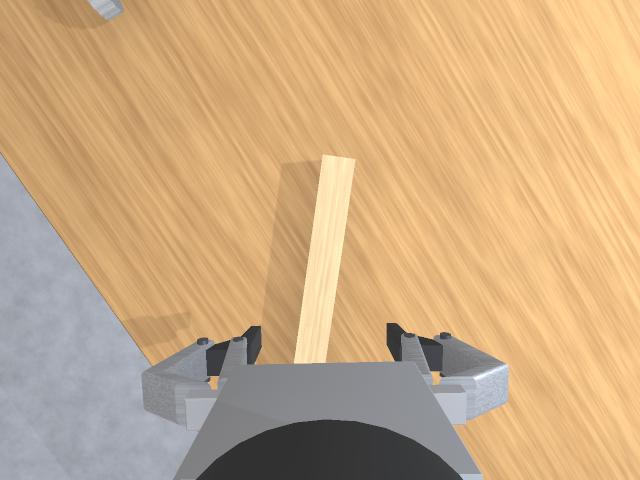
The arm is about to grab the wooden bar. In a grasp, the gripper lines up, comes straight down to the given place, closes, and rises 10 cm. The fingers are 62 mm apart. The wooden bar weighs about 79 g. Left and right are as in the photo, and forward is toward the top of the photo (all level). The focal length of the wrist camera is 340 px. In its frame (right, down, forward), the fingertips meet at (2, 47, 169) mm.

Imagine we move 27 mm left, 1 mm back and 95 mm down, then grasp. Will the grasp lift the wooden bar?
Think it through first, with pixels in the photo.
Open fingertips: (247, 291) and (327, 289)
Their height above the table: 19 mm
Way in: a finger hits the wooden bar at (328, 299).
Answer: No
